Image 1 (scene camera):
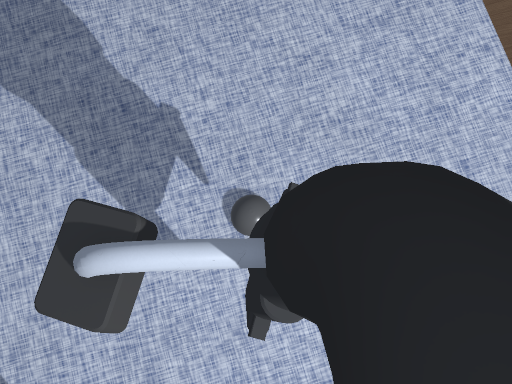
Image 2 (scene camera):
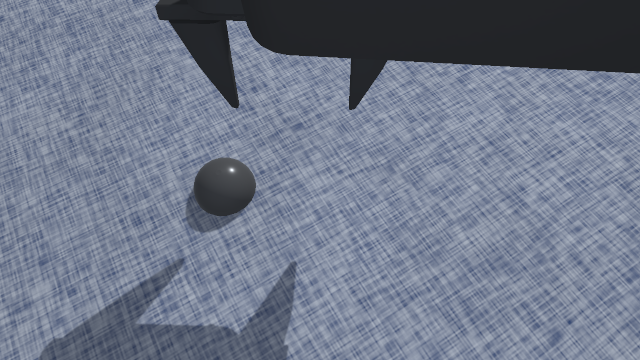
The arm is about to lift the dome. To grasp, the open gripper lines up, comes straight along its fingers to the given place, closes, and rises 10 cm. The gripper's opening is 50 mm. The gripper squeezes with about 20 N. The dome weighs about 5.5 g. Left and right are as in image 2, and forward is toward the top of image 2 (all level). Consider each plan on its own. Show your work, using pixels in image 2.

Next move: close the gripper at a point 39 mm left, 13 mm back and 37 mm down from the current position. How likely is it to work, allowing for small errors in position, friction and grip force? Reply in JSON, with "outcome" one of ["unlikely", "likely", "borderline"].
Open fingertips: [173, 173] and [269, 175]
Their height above the table: 11 mm
Way in: clear.
The fingers overlap it by 6 mm from their tips.
They meet a corner or a slope.
That's too steep for friction to hold.
Answer: {"outcome": "unlikely"}

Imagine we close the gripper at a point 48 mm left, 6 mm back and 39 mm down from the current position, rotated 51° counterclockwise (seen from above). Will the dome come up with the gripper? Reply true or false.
Open fingertips: [169, 195] and [241, 134]
Their height above the table: 9 mm
Way in: clear.
The fingers overlap it by 2 mm from their tips.
They only catch its edge, so the first finger pushes it aside.
Answer: false
